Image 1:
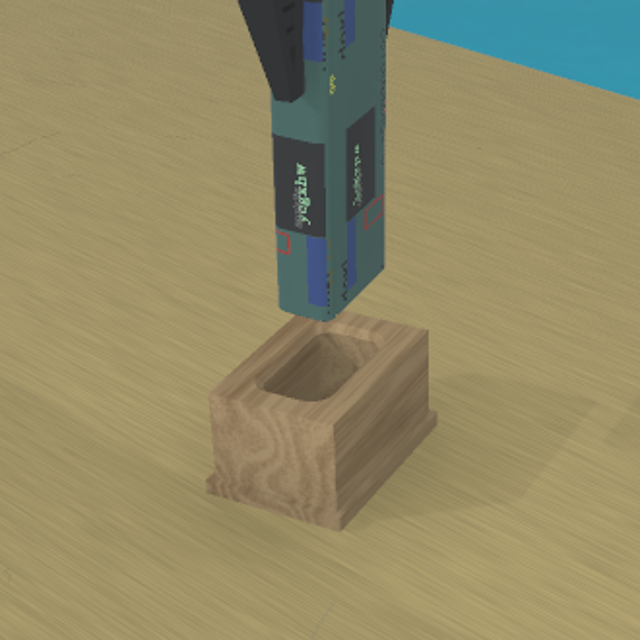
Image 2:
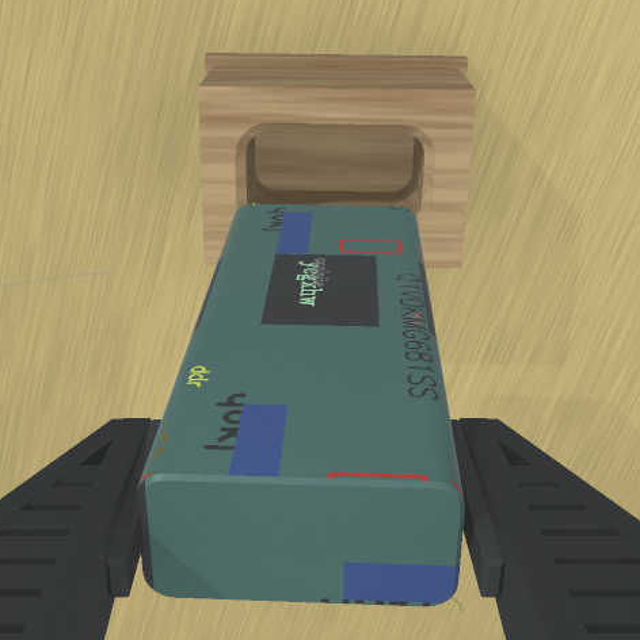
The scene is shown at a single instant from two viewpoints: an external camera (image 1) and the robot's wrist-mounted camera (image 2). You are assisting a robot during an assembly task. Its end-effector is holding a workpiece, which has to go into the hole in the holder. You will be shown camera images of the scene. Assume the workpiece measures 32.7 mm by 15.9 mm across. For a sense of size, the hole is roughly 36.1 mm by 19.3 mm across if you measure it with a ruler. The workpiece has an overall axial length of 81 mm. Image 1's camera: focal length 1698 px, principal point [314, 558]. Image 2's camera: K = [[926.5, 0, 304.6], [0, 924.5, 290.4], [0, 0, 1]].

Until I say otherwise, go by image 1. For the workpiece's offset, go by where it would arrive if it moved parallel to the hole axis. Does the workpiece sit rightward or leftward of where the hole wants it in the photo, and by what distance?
Rightward, 3.8 mm
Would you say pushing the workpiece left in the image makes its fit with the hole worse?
No
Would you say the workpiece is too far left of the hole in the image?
No
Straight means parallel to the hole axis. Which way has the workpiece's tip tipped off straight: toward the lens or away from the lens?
Away from the lens, by 2.4°.
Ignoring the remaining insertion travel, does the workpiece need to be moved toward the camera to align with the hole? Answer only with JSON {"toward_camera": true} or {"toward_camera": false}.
{"toward_camera": false}
